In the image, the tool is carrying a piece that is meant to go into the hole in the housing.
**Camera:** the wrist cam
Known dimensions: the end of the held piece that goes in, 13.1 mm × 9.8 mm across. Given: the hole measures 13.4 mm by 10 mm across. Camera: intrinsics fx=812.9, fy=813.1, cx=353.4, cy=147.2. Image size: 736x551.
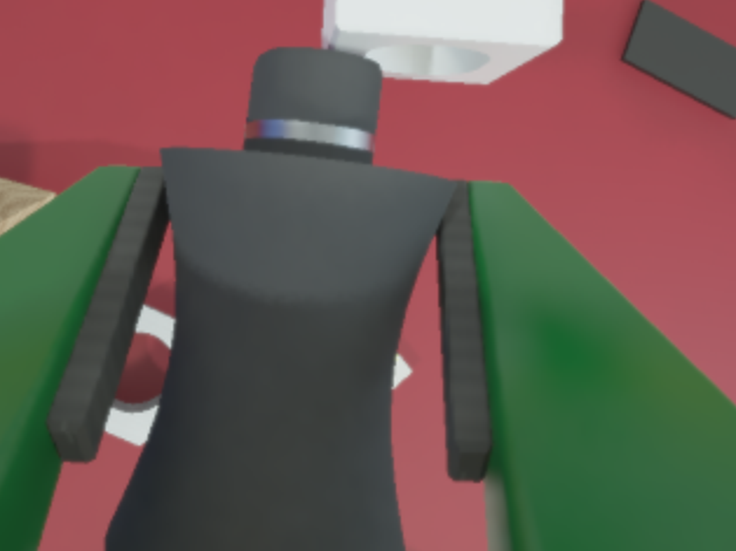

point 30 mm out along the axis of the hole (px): (407, 431)

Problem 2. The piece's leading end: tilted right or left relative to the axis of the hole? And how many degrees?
right, 4°

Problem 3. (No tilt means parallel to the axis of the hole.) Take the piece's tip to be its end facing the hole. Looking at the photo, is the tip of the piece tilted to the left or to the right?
To the right.
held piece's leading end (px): (317, 62)
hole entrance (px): (424, 61)
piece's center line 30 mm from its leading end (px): (271, 428)

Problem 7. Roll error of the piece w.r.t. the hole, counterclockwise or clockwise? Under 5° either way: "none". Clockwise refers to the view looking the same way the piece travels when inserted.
clockwise

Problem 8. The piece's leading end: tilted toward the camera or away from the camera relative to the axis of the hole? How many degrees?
away, 1°

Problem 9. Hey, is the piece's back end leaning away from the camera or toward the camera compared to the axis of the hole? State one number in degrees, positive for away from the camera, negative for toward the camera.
-1

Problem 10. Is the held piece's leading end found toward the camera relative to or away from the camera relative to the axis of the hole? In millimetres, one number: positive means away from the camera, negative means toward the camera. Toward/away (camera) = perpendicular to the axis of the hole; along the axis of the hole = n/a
0.3

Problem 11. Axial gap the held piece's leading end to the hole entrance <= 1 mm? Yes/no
yes
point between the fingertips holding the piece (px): (304, 188)

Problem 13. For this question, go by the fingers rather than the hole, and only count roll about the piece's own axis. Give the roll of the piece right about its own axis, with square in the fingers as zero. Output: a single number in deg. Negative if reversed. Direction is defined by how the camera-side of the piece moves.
22
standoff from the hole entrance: 0.5 mm
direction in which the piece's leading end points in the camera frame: [0.12, -0.99, 0.08]
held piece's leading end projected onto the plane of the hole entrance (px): (318, 56)
